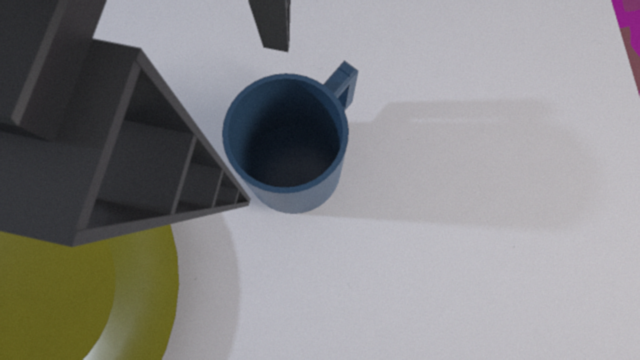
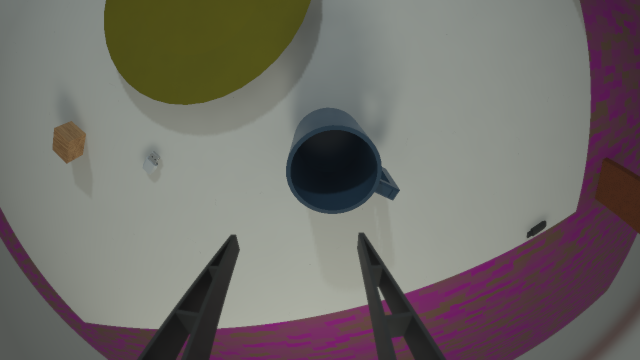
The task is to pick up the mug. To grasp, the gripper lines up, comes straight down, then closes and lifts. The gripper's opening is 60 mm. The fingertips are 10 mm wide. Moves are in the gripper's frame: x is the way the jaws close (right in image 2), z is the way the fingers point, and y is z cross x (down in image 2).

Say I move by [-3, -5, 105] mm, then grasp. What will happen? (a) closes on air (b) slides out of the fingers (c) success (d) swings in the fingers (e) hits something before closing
c

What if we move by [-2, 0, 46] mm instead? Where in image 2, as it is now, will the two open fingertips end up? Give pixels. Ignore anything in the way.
[253, 198] and [344, 196]

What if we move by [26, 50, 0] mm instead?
[295, 303] and [391, 298]
